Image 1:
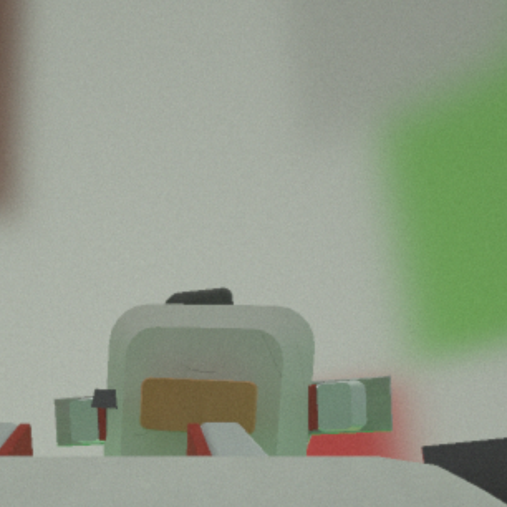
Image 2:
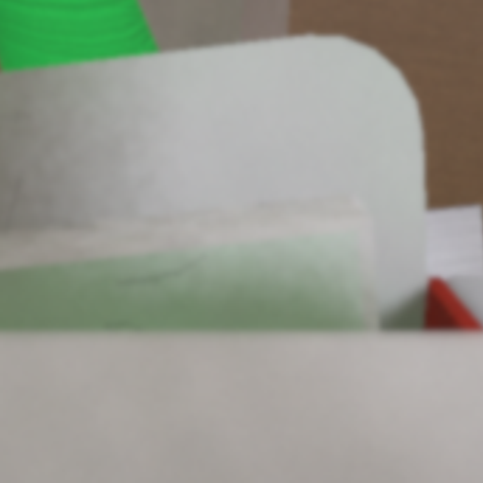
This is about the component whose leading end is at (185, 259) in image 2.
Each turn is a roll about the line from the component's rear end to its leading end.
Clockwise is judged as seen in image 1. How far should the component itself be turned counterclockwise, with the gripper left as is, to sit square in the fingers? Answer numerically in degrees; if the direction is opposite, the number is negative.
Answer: 6

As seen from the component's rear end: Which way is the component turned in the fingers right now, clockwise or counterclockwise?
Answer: Counterclockwise
